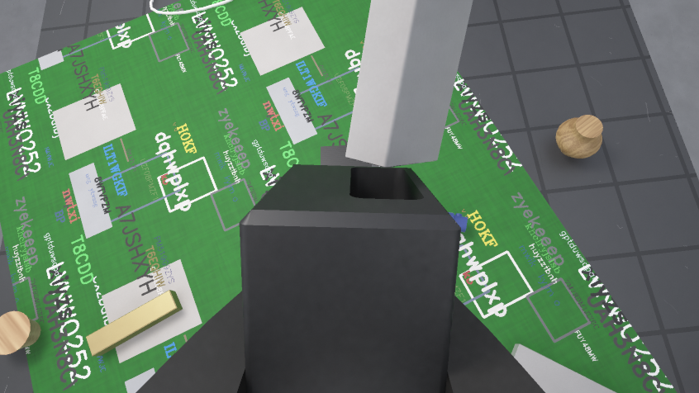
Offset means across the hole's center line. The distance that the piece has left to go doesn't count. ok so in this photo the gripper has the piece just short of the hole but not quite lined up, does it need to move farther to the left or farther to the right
farther to the left
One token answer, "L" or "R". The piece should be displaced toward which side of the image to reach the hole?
L
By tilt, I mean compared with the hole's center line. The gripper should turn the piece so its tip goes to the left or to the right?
So the tip goes to the right.
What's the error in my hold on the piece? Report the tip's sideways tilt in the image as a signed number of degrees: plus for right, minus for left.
-8°
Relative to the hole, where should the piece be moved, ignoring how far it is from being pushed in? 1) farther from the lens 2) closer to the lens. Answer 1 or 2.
2
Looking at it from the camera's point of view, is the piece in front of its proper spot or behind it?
behind
